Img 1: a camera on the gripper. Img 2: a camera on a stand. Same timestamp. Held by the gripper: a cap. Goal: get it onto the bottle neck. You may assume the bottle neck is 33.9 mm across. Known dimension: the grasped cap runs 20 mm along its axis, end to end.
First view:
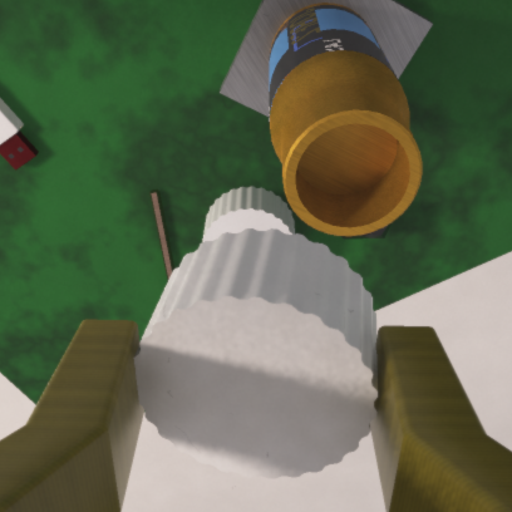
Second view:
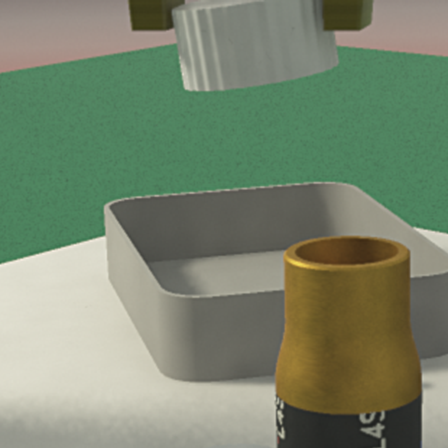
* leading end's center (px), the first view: [268, 321]
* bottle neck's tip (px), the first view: [352, 178]
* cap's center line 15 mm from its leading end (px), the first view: [256, 375]
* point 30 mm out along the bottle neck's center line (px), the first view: [368, 242]
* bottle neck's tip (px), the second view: [346, 251]
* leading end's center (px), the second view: [261, 75]
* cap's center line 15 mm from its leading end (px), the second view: [252, 16]
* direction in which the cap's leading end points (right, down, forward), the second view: [0.16, 0.95, 0.28]
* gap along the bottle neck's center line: 47.8 mm
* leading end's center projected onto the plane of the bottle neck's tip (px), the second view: [266, 255]
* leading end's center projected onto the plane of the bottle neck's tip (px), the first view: [268, 201]
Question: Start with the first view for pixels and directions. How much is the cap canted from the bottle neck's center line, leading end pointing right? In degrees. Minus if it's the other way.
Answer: +7
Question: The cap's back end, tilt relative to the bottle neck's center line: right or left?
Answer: left
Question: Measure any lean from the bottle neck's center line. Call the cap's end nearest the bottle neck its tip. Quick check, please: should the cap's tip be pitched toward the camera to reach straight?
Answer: Yes
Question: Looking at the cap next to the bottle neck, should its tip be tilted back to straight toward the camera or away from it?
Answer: Its tip should be tilted back toward the camera.
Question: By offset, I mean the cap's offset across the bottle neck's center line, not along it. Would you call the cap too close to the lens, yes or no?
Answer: No
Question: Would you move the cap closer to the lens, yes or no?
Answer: Yes
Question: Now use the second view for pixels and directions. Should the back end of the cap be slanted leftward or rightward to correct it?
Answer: It should be slanted rightward.
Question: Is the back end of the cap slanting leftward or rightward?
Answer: It slants leftward.
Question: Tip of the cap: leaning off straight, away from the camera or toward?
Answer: Toward
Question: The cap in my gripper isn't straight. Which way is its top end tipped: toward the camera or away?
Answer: Away from the camera.
